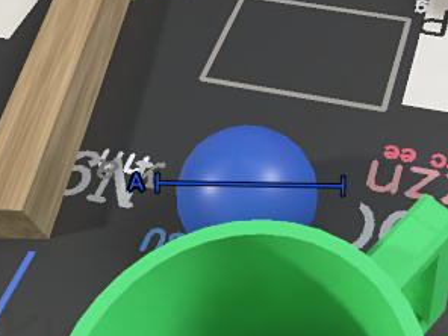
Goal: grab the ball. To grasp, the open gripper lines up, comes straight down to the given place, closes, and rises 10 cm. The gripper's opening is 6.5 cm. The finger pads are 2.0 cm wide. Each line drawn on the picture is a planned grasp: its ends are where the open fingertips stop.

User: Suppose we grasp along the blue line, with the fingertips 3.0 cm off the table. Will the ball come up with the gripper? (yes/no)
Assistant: yes
